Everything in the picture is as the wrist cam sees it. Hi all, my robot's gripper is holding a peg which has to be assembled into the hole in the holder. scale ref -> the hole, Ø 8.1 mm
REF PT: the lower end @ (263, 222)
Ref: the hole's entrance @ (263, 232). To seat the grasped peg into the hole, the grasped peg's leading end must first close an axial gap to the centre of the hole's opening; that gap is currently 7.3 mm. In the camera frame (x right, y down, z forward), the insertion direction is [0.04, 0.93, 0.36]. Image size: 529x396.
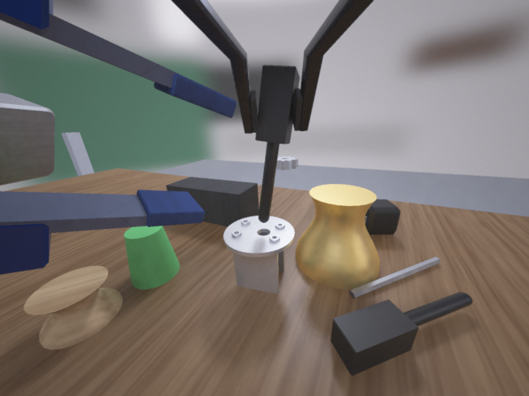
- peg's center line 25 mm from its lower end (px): (268, 180)
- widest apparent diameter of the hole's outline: 14 px
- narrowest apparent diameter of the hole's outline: 7 px
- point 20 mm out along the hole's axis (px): (262, 201)
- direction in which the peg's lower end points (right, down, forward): [-0.12, 0.94, 0.31]
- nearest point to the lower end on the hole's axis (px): (263, 221)
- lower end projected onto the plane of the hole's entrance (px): (263, 233)
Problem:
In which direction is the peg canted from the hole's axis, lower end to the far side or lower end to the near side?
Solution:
near side
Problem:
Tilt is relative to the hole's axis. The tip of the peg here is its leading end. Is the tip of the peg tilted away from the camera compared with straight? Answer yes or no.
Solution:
no
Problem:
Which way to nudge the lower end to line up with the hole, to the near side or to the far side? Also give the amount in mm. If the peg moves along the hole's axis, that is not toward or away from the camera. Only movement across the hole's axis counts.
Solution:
1.2 mm to the far side
